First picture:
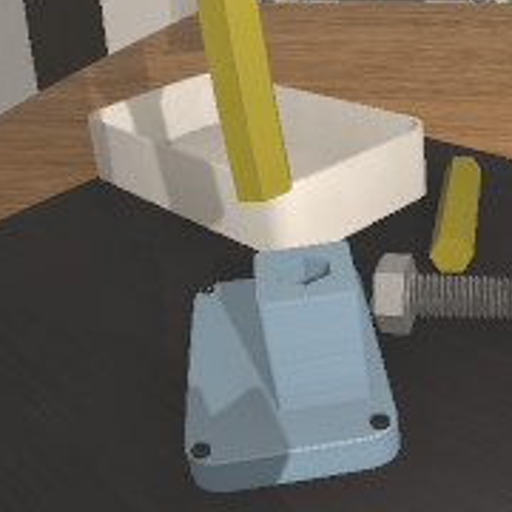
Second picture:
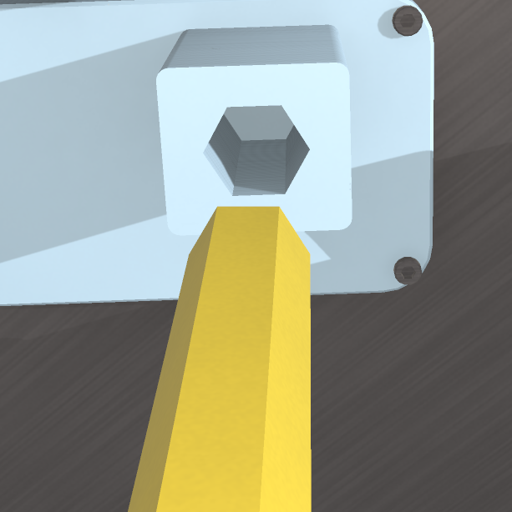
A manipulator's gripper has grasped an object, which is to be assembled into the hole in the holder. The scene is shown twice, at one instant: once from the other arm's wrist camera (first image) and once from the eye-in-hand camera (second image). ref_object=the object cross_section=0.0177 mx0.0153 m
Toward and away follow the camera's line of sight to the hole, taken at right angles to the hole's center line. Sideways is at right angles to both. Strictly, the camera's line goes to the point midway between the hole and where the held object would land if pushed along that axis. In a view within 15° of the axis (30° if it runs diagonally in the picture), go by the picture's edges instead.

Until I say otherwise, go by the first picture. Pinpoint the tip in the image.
(265, 190)

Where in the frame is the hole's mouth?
(304, 270)

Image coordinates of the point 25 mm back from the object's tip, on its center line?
(247, 105)

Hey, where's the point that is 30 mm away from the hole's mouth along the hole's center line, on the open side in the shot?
(291, 175)

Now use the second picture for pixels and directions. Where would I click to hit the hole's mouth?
(256, 151)

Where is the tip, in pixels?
(249, 254)

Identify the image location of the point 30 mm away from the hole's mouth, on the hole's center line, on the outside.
(249, 210)

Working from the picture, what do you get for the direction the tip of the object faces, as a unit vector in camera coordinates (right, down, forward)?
[-0.01, -0.39, 0.92]

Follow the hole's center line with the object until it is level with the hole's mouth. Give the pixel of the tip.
(255, 195)

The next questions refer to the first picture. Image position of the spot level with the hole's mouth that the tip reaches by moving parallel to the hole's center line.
(277, 273)

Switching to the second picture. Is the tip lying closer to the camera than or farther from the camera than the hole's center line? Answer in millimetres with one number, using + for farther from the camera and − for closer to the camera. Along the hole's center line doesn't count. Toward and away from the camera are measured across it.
7.9

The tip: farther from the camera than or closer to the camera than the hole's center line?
Farther

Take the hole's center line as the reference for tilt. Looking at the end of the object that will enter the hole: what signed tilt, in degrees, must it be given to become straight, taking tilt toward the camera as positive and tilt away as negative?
-5°

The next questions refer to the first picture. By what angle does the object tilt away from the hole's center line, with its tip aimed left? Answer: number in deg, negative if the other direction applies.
-4
